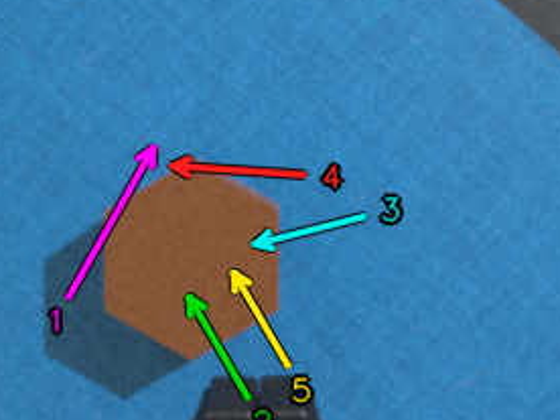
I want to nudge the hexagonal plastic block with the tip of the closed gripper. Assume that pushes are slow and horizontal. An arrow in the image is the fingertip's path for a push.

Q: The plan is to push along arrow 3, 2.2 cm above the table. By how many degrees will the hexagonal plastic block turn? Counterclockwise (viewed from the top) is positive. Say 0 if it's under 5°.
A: 0
